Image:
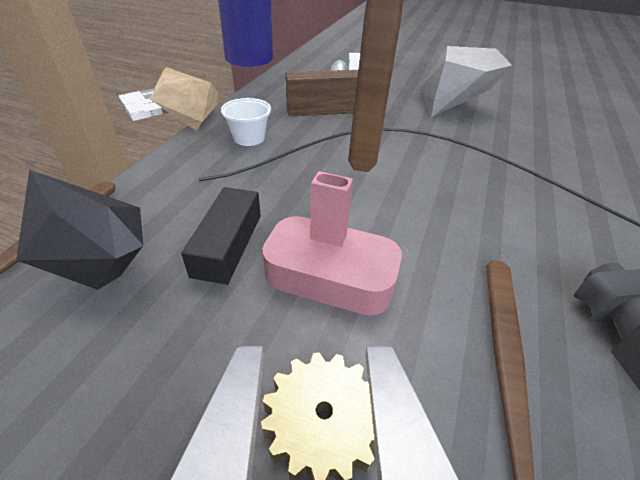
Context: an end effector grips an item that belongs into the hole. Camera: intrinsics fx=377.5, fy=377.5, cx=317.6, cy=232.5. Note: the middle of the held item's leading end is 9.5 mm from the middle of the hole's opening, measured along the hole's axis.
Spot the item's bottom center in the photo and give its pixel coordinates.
(361, 169)

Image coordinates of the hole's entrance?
(332, 180)

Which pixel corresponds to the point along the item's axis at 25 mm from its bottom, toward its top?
(368, 115)

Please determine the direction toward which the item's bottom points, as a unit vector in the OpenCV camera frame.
[-0.05, 0.77, 0.64]

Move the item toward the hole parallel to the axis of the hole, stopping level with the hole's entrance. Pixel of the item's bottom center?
(359, 186)

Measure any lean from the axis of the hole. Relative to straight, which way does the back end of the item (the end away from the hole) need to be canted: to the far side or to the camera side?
Camera side

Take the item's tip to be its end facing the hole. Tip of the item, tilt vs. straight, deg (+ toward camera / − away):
4°

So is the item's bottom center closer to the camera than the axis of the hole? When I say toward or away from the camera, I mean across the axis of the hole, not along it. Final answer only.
yes

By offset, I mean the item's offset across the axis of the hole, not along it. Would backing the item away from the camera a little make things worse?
No

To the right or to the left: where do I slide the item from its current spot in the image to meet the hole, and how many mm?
To the left, 12.7 mm

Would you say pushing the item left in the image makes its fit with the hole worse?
No

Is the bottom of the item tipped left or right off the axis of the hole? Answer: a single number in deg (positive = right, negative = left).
-1

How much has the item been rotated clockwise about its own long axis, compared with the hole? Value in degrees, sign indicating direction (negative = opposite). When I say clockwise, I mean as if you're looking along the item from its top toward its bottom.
-8

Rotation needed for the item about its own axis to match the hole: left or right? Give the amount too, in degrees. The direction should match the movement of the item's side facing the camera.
8° left

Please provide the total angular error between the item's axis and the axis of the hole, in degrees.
4
